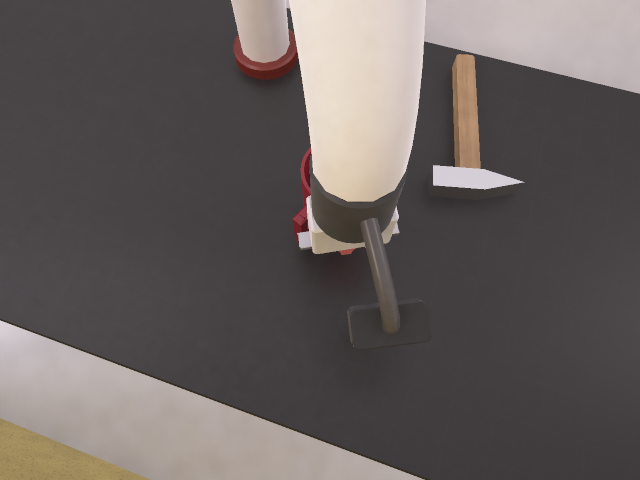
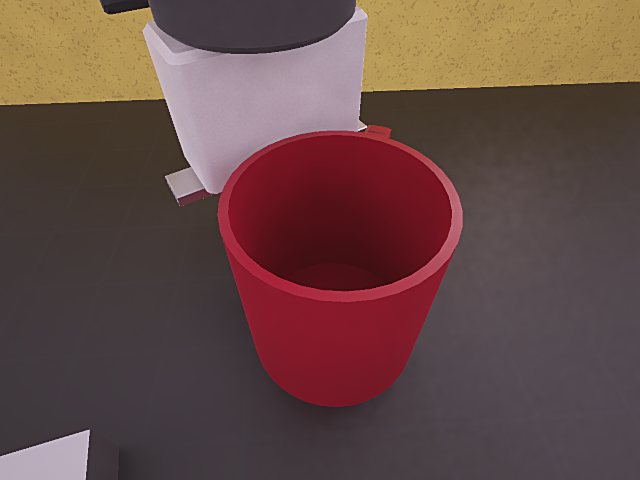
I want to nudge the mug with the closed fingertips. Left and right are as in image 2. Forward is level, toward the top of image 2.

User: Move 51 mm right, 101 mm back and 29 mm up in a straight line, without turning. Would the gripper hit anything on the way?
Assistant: Yes.
